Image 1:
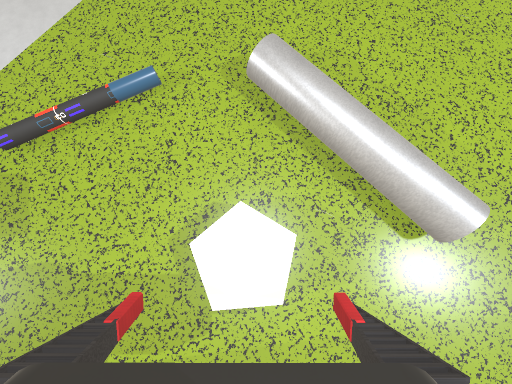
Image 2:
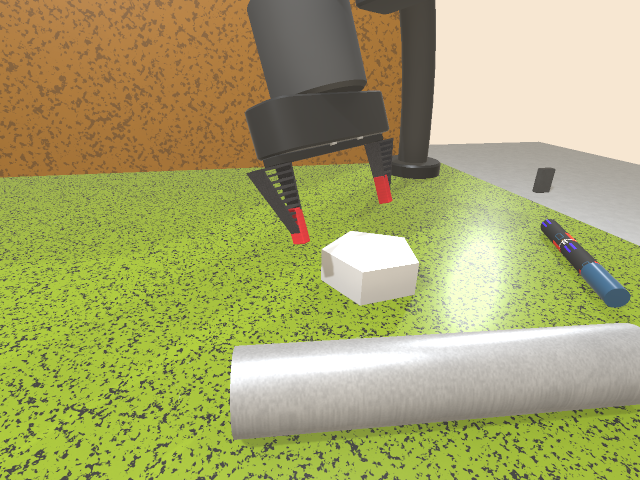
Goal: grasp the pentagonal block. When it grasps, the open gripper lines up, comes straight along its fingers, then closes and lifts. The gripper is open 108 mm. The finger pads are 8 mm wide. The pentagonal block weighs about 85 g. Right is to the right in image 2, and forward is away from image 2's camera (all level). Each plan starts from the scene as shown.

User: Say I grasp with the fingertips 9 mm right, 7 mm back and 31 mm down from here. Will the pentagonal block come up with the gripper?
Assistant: Yes.

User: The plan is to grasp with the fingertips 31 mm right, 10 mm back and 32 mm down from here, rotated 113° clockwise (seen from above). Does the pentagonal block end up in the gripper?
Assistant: Yes.

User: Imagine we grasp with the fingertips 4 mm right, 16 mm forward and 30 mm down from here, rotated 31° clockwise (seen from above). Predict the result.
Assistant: It slips out as the fingers close.
